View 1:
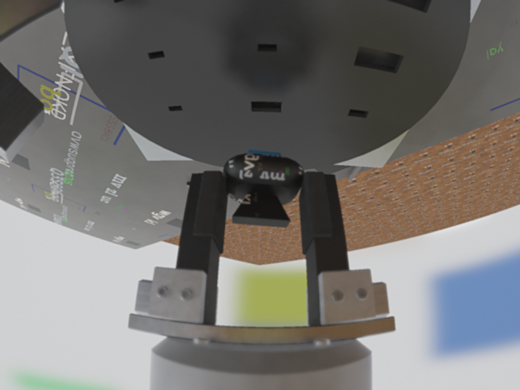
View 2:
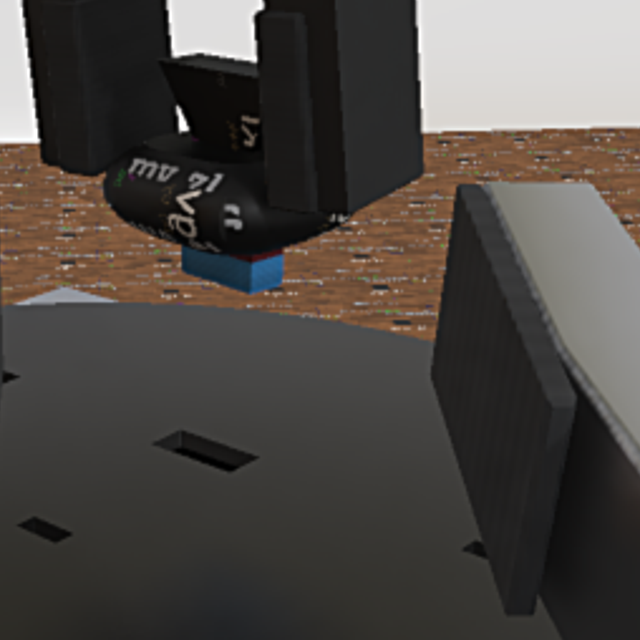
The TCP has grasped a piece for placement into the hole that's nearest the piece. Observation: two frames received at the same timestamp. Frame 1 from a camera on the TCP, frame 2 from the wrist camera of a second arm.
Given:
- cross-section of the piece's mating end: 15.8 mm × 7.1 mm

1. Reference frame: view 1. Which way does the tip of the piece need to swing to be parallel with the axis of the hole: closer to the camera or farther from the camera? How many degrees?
0°
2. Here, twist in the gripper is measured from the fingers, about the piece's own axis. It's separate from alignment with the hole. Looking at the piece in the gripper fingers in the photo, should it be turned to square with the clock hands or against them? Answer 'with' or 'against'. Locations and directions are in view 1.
against
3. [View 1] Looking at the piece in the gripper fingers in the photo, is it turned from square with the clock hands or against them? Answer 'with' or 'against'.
with
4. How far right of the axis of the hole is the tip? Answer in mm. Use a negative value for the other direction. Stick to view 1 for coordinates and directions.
-0.4
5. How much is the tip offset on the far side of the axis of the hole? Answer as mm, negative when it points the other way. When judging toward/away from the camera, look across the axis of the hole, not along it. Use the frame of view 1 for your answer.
6.1
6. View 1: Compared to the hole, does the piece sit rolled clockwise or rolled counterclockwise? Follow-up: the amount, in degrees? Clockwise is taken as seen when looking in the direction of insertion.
Clockwise, 6°
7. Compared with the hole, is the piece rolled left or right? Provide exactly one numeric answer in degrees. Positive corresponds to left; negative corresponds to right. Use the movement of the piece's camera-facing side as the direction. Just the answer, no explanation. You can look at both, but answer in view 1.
-6
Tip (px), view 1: (263, 154)
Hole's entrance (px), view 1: (266, 106)
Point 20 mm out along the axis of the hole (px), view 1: (265, 134)
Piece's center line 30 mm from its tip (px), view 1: (261, 212)
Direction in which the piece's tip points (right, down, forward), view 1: [0.05, -0.90, 0.43]
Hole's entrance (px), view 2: (204, 450)
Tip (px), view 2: (230, 279)
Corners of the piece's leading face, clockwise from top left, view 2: (182, 272), (212, 264), (280, 285), (250, 294)
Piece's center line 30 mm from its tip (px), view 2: (232, 94)
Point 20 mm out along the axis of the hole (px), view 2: (204, 334)
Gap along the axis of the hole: 27.7 mm
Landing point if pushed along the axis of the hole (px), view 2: (230, 439)
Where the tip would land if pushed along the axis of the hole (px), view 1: (265, 114)
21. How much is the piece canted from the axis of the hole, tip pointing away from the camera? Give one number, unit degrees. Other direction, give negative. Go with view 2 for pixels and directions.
0
